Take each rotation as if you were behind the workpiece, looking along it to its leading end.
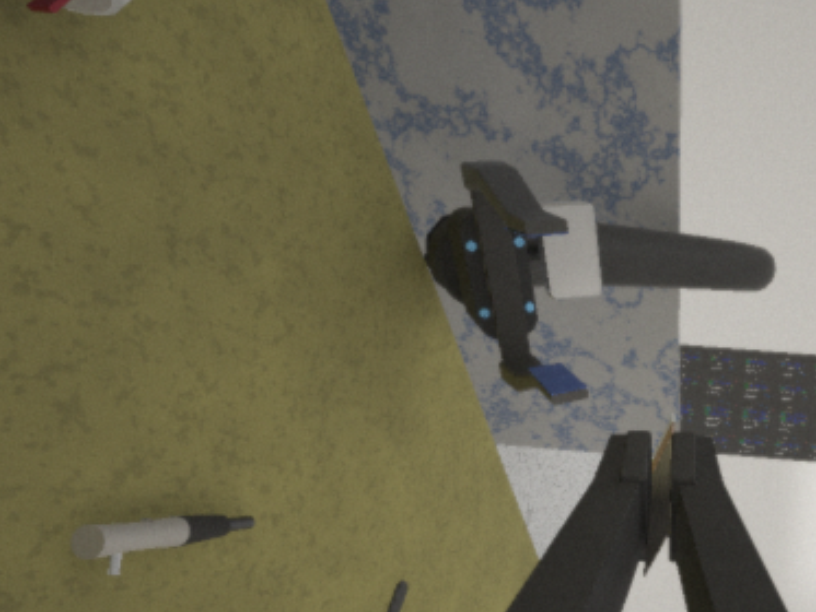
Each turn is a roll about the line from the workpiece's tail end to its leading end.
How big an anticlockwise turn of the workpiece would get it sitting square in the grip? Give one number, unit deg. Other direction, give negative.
20.8
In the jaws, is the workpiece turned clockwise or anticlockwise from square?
Clockwise
